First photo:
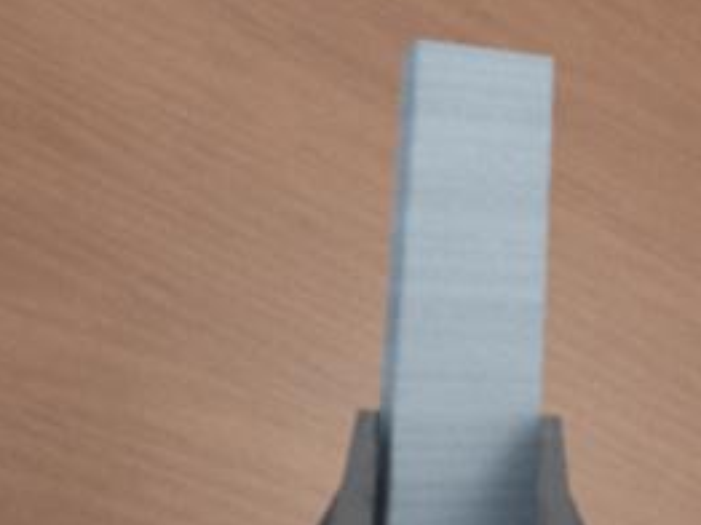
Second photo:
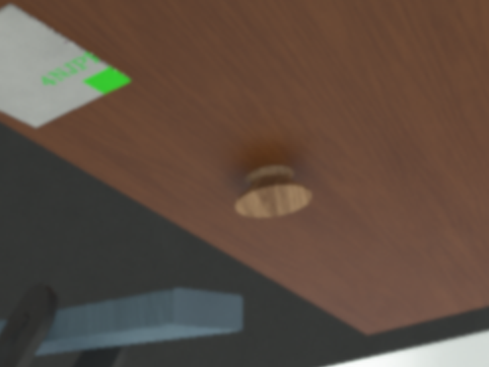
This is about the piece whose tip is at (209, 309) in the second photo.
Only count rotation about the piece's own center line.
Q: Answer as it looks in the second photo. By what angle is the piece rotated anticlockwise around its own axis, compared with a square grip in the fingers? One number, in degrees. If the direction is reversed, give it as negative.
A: 19

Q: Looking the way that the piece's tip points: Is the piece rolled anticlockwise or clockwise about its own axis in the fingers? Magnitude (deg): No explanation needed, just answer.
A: clockwise, 19°

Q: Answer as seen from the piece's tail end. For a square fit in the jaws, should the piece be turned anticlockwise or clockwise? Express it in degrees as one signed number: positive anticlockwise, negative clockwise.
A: 19

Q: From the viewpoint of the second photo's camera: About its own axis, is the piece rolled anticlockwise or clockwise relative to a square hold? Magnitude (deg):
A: anticlockwise, 19°
